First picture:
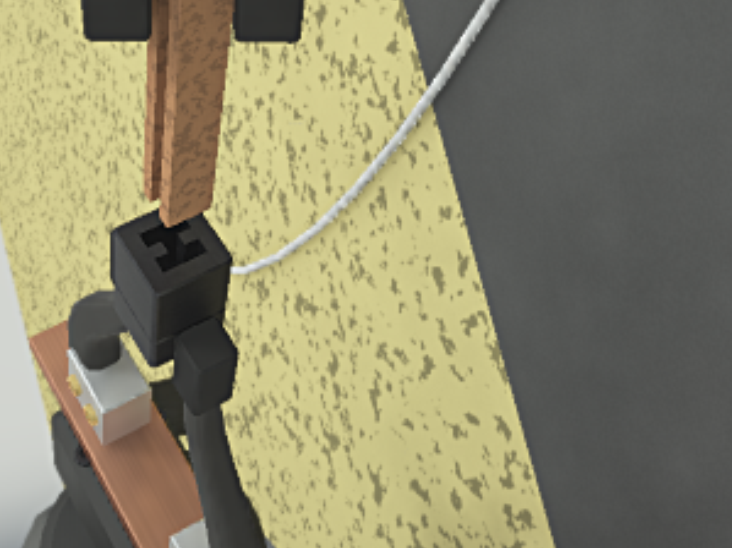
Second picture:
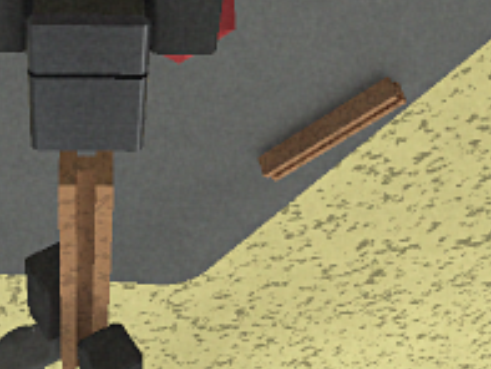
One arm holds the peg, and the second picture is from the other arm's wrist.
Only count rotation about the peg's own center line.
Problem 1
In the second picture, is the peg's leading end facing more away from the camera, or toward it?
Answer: Toward
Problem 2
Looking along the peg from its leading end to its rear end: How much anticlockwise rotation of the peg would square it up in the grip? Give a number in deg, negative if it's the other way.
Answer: 31
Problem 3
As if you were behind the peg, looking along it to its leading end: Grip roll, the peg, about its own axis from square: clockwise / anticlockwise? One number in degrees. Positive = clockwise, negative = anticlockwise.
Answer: -31
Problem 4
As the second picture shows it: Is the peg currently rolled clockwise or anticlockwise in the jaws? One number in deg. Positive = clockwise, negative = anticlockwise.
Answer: 31
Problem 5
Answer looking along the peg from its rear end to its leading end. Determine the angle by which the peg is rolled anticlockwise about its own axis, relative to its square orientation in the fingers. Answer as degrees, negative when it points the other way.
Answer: 31
